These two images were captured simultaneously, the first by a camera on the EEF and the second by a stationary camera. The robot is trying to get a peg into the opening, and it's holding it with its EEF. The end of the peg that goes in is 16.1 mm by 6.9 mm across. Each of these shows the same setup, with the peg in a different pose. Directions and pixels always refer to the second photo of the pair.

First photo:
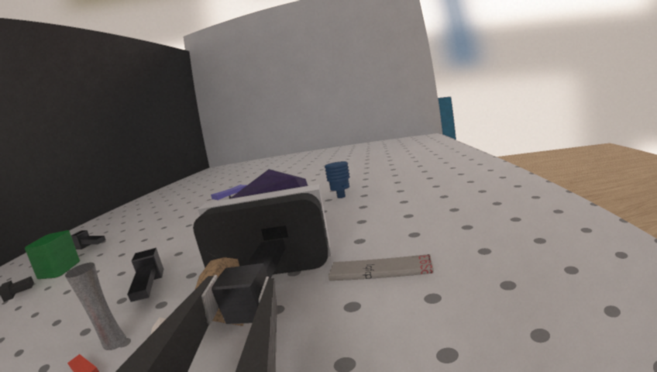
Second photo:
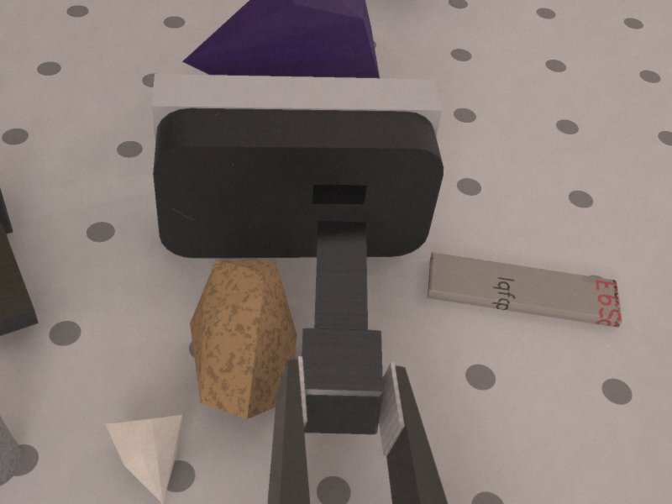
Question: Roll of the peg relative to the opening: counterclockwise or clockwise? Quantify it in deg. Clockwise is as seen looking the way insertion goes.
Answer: Counterclockwise, 3°
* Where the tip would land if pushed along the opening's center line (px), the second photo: (338, 202)
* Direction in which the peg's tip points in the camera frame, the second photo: [0.01, -0.74, 0.67]
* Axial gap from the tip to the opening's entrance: 12.3 mm

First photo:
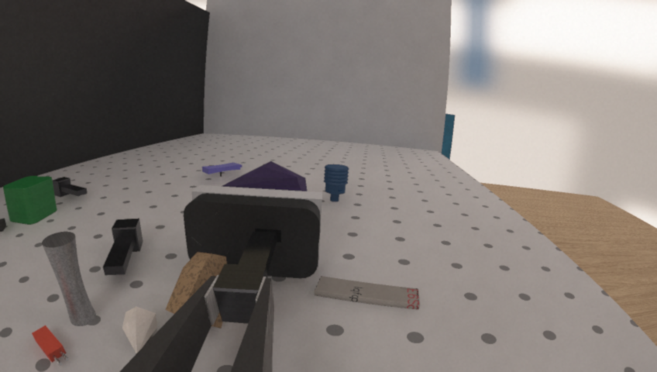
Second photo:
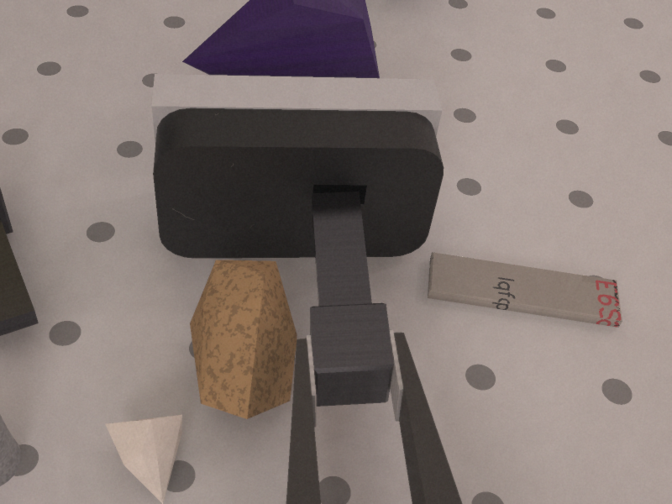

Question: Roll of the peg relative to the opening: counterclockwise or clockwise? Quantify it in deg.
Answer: Counterclockwise, 4°
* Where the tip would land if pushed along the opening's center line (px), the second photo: (334, 193)
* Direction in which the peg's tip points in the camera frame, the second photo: [-0.07, -0.80, 0.60]
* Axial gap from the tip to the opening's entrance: 2.6 mm

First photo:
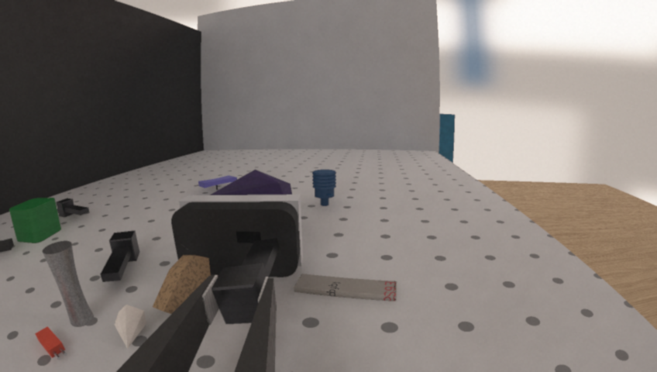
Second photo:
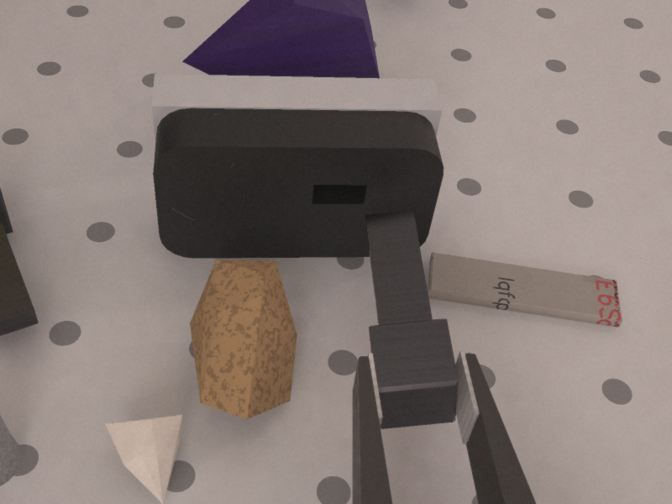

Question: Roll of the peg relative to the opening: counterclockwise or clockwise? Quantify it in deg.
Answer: Counterclockwise, 10°
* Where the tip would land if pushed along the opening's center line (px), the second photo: (385, 193)
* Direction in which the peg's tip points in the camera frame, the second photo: [-0.07, -0.76, 0.65]
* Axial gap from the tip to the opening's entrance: 12.2 mm
